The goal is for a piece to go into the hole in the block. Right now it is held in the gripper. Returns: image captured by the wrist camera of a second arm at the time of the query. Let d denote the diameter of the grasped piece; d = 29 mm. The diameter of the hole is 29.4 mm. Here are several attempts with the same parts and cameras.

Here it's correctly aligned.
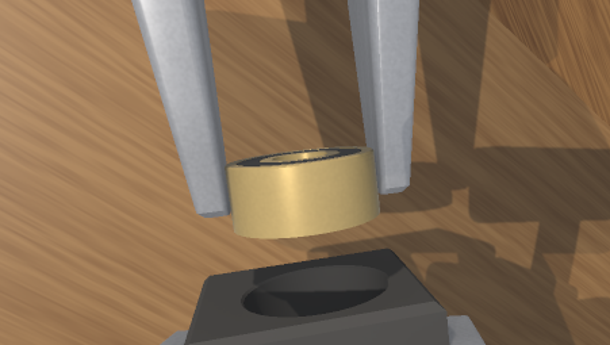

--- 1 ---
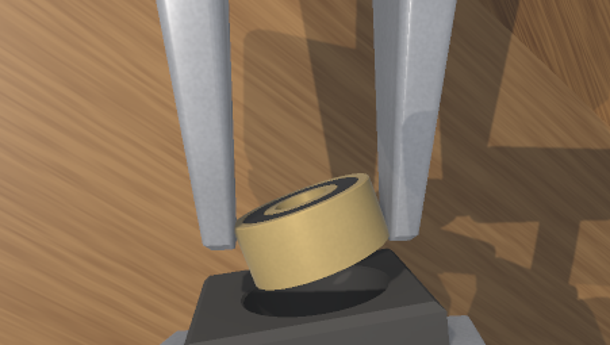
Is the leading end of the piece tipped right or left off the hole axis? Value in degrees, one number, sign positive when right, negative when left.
14
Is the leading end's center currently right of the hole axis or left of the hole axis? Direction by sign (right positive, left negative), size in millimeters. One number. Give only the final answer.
2.1
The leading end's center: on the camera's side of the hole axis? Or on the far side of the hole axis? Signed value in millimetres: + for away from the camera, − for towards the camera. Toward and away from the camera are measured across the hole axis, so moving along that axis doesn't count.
1.5
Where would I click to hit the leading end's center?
(322, 256)
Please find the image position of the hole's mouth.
(316, 288)
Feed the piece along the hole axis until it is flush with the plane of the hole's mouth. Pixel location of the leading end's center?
(326, 284)
